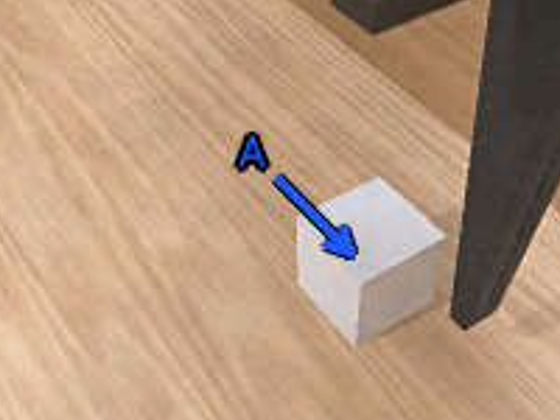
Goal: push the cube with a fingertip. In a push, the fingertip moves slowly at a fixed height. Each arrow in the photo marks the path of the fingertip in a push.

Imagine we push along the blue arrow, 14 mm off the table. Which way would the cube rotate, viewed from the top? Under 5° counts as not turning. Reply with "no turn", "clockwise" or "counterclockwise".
no turn
